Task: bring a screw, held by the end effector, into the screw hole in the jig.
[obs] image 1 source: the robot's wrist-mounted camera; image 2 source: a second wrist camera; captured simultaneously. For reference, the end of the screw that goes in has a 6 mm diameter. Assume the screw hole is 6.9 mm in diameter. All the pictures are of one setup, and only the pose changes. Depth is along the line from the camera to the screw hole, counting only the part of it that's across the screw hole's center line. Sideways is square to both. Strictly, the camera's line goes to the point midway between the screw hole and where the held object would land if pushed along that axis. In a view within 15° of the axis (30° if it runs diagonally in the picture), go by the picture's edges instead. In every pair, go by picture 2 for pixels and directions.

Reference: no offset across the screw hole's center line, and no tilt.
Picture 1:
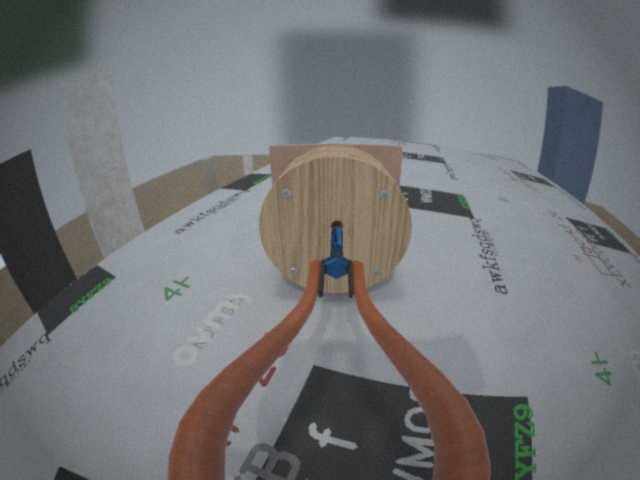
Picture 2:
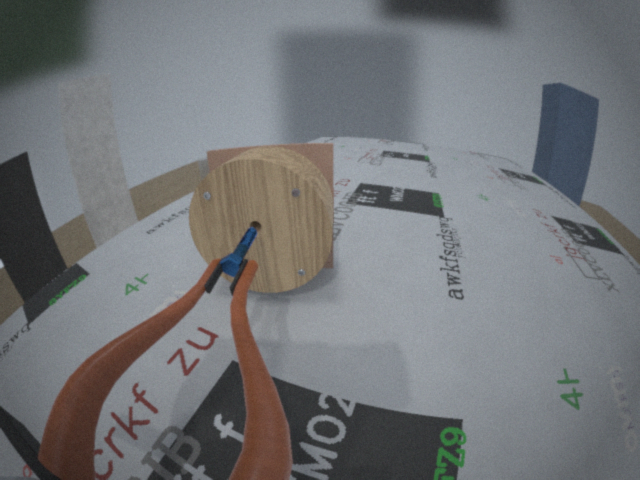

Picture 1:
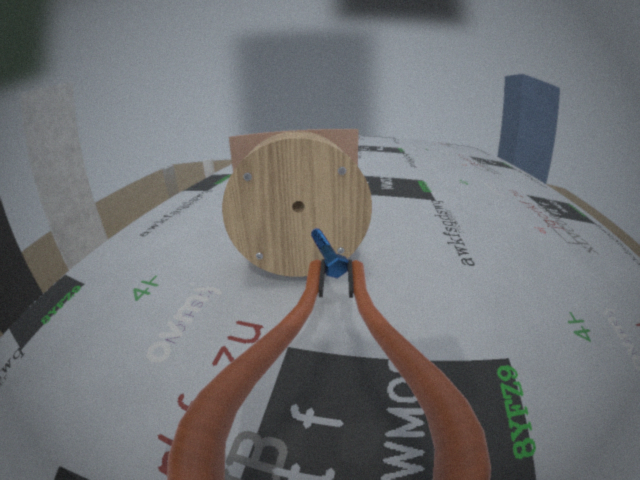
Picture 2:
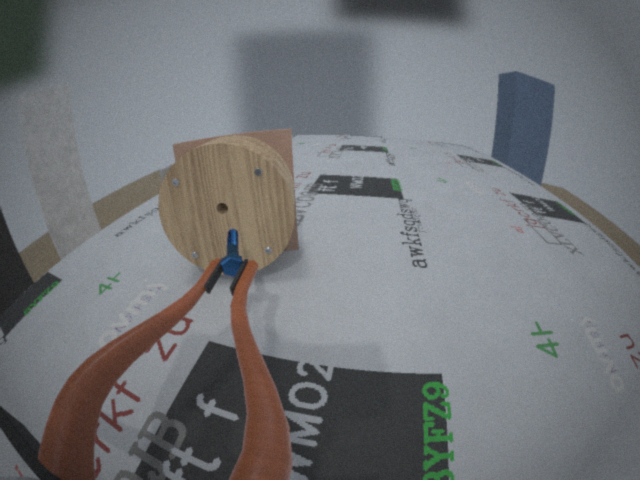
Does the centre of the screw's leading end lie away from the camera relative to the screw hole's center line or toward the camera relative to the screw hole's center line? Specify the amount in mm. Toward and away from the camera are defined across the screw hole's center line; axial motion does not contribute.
2 mm away
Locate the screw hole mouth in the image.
(222, 208)

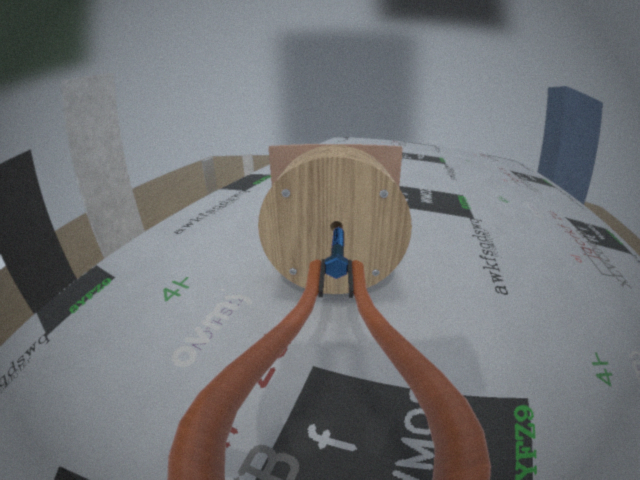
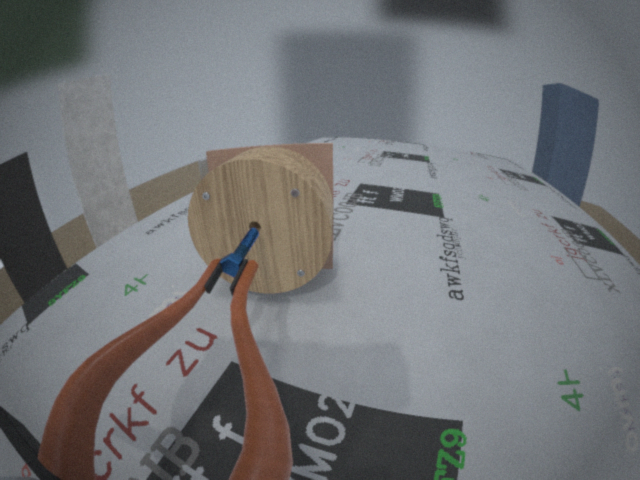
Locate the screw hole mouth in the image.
(254, 227)

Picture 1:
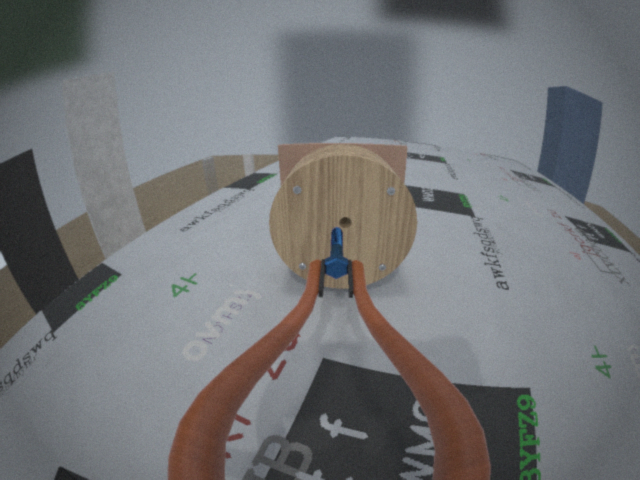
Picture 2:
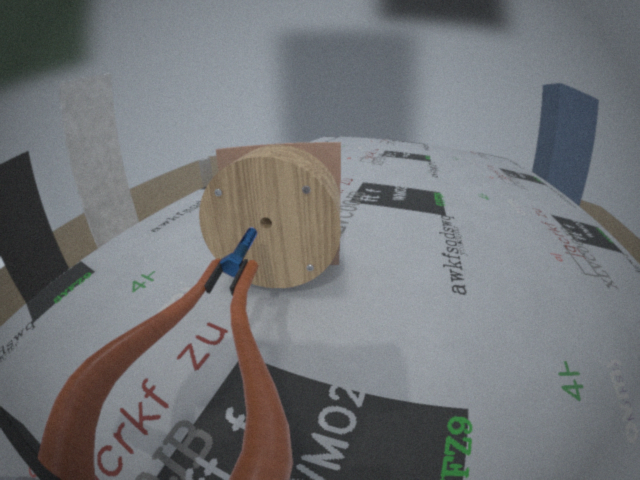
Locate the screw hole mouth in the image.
(266, 222)
